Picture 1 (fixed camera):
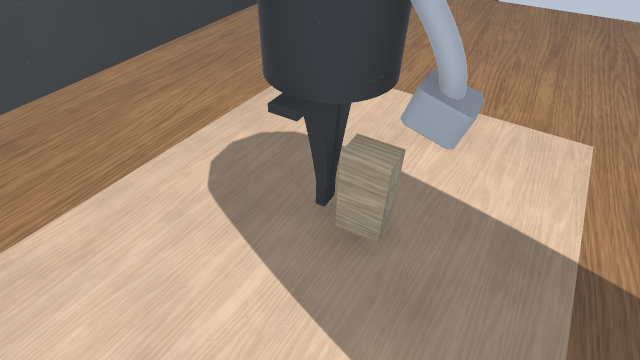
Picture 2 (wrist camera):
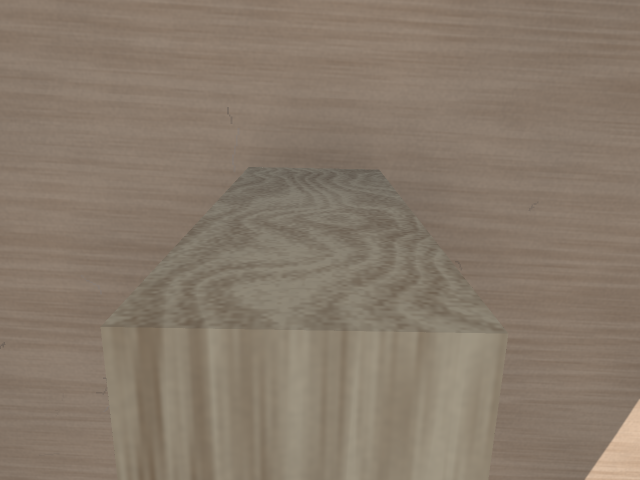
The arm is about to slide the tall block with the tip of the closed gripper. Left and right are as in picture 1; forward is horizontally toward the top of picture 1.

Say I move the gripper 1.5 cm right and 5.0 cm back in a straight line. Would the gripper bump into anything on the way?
Yes
